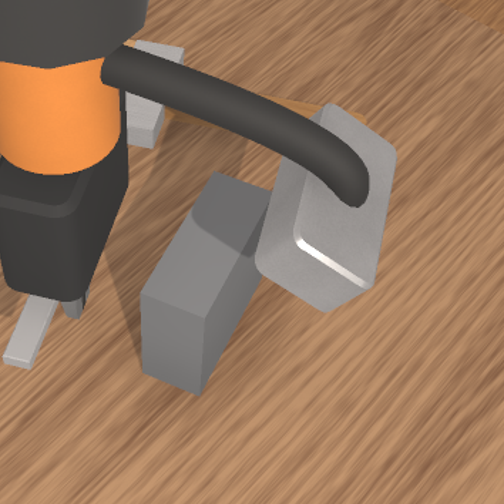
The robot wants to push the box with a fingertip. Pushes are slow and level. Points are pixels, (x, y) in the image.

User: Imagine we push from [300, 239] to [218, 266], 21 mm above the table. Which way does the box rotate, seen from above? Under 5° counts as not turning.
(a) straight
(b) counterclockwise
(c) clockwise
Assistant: b
